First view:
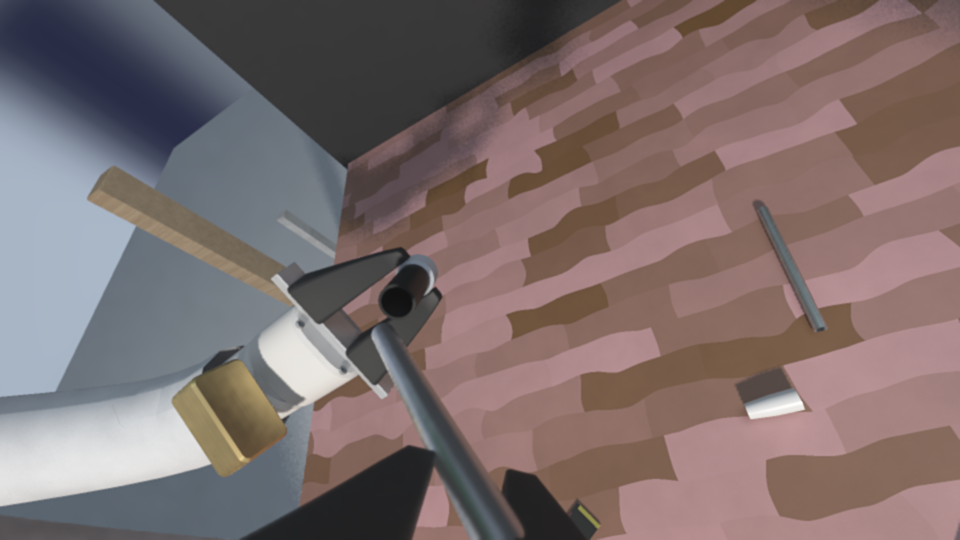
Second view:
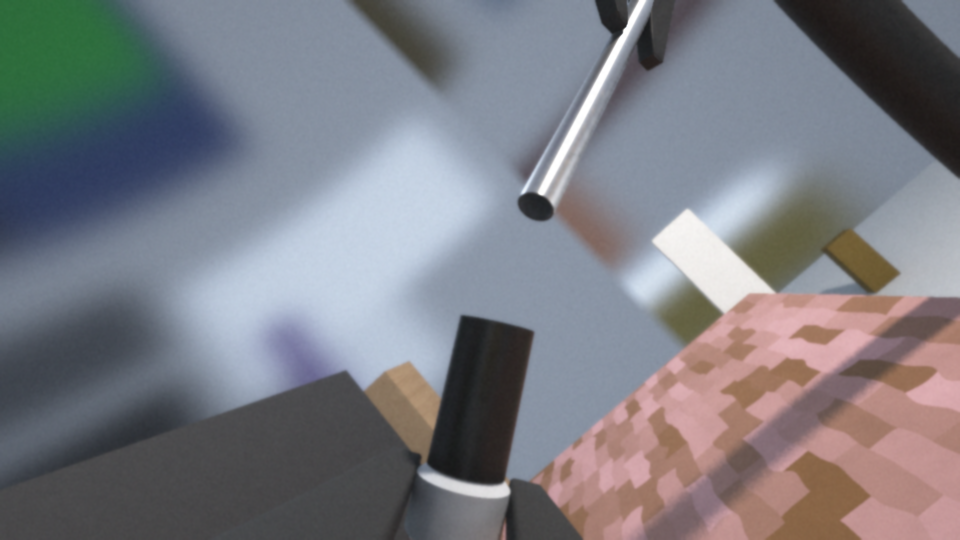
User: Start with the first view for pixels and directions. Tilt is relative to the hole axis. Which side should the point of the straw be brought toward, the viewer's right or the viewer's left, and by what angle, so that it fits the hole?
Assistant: The viewer's right, 27.6°
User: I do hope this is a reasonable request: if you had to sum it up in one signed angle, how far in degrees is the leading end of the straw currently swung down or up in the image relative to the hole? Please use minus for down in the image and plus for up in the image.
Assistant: -4.3°
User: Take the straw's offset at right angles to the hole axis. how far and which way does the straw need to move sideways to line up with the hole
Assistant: 2.5 mm left
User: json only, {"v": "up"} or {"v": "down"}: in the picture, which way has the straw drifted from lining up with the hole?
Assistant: {"v": "down"}
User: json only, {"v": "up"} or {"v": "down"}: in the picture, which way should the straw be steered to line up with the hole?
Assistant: {"v": "up"}
